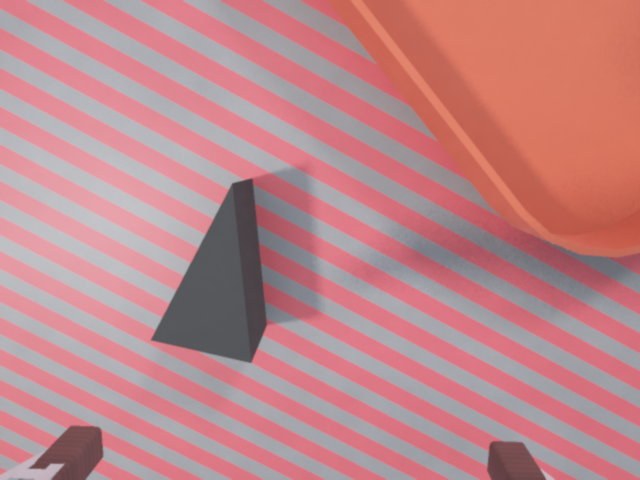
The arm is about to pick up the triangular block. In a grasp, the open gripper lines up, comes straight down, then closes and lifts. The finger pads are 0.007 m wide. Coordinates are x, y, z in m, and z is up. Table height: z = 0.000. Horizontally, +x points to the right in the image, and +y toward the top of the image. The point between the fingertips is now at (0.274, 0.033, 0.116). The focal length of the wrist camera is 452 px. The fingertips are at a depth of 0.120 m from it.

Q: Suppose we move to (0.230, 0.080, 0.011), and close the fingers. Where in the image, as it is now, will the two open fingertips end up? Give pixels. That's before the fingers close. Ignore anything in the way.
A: (116, 216) and (327, 220)

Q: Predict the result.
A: It's held firmly, and lifts cleanly.

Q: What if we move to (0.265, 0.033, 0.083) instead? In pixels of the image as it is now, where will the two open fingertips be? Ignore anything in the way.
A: (126, 380) and (426, 390)

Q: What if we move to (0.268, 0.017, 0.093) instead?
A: (124, 440) and (439, 452)

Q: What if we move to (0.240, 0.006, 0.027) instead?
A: (133, 374) and (347, 381)

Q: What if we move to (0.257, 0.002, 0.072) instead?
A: (126, 442) and (396, 452)
